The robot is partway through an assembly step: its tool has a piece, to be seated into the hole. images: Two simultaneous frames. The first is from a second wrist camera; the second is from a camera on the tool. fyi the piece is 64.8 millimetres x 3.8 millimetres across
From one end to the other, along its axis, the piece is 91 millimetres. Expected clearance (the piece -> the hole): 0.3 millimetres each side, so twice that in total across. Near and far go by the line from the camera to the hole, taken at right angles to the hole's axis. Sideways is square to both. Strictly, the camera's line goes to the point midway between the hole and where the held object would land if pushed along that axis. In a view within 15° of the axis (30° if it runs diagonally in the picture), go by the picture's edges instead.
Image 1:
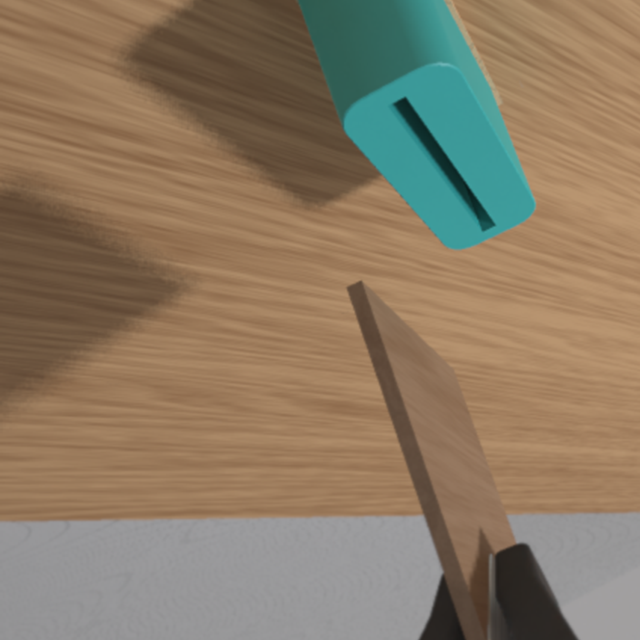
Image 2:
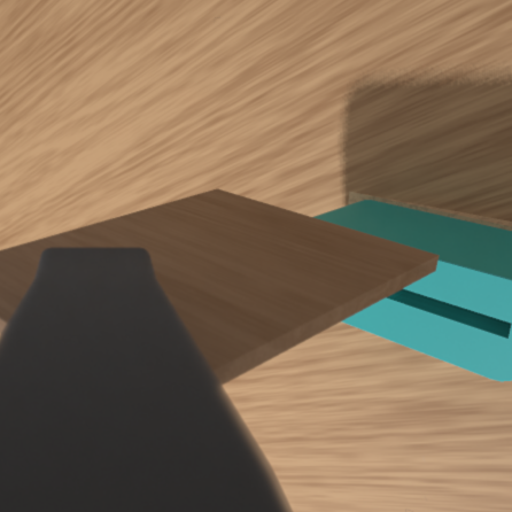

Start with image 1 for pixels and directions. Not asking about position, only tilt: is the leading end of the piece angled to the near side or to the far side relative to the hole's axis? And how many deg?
Far side, 1°
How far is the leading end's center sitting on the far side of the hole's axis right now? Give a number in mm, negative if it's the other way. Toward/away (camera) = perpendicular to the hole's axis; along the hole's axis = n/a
12
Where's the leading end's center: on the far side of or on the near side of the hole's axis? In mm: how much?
Far side, 12 mm
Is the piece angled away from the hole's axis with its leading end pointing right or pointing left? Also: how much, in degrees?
0°
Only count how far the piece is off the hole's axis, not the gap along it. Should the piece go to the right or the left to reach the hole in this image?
The right
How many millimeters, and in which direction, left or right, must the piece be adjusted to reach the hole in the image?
24 mm, right
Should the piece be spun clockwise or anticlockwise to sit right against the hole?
anticlockwise
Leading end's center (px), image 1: (407, 333)
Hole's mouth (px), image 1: (449, 174)
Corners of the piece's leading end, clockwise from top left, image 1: (346, 286), (361, 279), (453, 368), (441, 373)
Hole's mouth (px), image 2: (389, 291)
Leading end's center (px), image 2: (312, 224)
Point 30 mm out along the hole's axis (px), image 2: (326, 321)
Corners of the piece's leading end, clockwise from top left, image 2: (217, 188), (439, 255), (436, 270), (216, 201)
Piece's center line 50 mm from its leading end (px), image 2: (174, 276)
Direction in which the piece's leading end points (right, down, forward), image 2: [0.78, -0.25, 0.58]
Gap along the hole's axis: 31 mm
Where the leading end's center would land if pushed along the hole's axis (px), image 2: (379, 201)
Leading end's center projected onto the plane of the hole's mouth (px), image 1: (370, 229)
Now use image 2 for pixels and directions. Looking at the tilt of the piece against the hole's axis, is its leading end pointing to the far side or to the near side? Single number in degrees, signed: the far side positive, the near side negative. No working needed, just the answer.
1
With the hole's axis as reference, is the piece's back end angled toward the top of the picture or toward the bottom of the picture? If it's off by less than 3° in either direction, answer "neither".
neither
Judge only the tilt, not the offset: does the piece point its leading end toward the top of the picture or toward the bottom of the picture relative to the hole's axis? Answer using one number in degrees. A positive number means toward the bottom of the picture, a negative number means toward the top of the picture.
-1
